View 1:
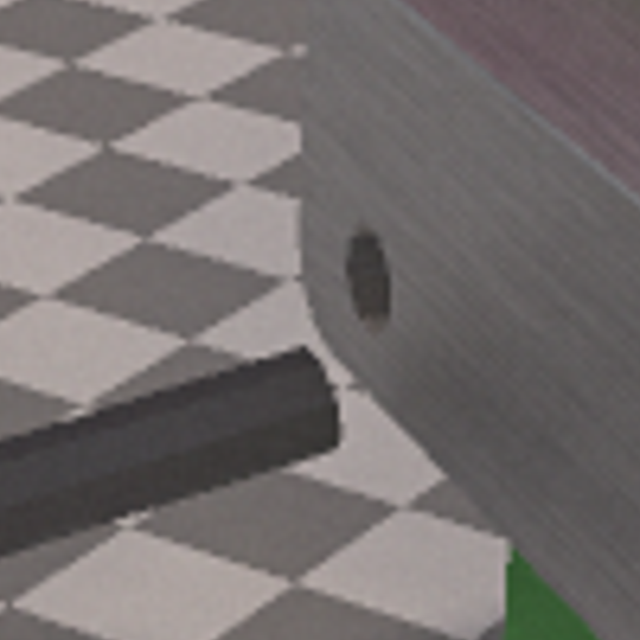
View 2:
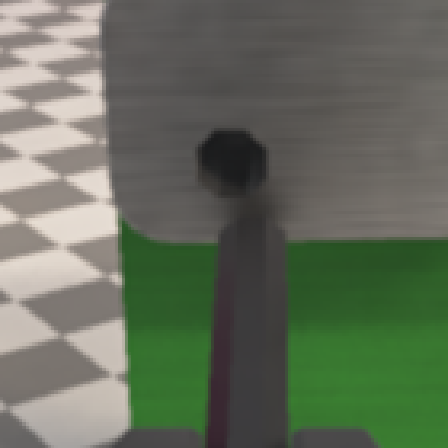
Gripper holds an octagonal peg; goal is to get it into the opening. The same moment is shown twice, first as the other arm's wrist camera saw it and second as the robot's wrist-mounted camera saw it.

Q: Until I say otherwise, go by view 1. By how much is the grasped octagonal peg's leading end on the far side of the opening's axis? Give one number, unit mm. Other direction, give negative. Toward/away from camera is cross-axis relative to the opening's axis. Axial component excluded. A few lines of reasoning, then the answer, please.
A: View 1: tip at x=320, y=398, opening at x=368, y=278
View 2: tip at x=252, y=245, opening at x=231, y=164
Let g be the gap along the axis, d the offset away from view 1's camera, and s the offset downward in view 1
s ≈ 8.0 mm
In view 1 it looks 4.7 mm out along the axis: 0.93 g + 0.37 d - 0.01 s = 4.7
In view 2 it looks 3.4 mm across the axis (right is positive): -0.81 d + 0.59 s = 3.4
Solving: g = 4.5 mm, d = 1.6 mm
Answer: 1.6
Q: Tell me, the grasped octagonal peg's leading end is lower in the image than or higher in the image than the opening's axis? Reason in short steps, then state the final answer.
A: Tip at x=320, y=398, opening at x=368, y=278
Gap along the axis ≈ 4.5 mm
Pushed straight in, it lands at x=377, y=389
Its miss has a component of 110.8 px toward the bottom of the picture
Scale that way ≈ 13.87 px/mm
Offset = 110.8 / 13.87 = 8.0 mm
Answer: Lower
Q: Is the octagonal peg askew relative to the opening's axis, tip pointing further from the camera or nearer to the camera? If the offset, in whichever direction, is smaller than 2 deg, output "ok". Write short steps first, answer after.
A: If it were straight, the octagonal peg would be seen about 69° from end-on
It's seen about 73° from end-on
Its back end leans 73 - 69 = 4° further from the camera, so its tip points nearer to the camera
Answer: Nearer
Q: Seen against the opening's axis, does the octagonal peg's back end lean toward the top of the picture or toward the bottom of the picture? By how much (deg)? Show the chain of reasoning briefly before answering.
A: Tip at x=320, y=398
20 mm back along its center line: x=61, y=479
If it were straight, that would be at x=57, y=439
The difference has a component of 41.2 px toward the bottom of the picture
At about 14.17 px/mm, that's 41.2 / 14.17 = 2.9 mm
Its back end leans asin(2.9 / 20) = 8° that way, so its tip points toward the top of the picture
Answer: Down, 8 deg
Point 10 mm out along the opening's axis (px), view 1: x=239, y=297
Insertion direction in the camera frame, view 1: [0.94, -0.13, 0.30]
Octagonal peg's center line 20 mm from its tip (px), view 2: x=249, y=352
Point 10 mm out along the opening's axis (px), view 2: x=227, y=195
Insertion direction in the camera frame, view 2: [0.02, -0.30, 0.95]
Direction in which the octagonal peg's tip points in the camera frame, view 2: [0.01, -0.45, 0.89]
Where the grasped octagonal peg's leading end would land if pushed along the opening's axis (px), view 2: x=253, y=230
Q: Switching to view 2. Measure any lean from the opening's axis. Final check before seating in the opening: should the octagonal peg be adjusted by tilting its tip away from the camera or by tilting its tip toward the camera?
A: It should be adjusted by tilting its tip 9° away from the camera.
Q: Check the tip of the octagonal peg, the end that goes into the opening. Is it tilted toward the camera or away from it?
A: Toward the camera
